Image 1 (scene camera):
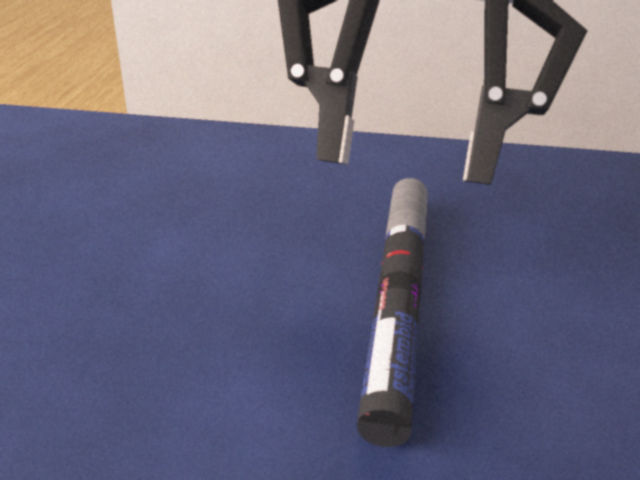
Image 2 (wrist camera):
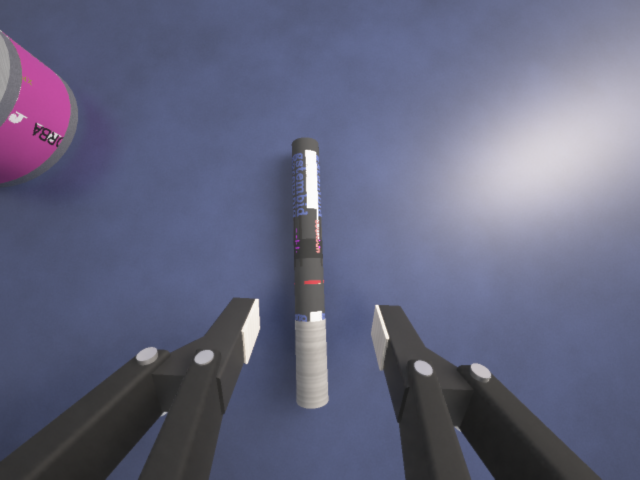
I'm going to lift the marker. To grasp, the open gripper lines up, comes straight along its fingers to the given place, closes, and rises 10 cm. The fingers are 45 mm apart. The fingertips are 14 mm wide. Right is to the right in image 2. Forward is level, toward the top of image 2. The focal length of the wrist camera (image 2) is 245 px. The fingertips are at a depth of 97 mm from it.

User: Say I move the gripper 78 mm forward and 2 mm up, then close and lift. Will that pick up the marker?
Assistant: No.

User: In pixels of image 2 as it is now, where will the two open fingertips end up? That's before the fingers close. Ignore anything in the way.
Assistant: [265, 130] and [369, 135]

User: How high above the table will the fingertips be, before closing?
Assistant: 45 mm

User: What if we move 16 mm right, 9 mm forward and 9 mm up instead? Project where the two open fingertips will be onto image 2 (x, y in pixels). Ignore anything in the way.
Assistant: [298, 291] and [421, 297]

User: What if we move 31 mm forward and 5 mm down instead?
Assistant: [264, 238] and [367, 243]

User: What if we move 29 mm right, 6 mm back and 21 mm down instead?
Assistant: [330, 319] and [424, 324]
